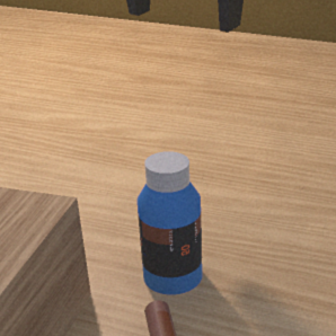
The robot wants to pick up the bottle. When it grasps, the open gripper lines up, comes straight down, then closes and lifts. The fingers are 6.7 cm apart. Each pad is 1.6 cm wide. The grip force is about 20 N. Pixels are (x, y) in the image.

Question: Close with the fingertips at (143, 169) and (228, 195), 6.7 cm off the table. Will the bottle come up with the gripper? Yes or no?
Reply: No
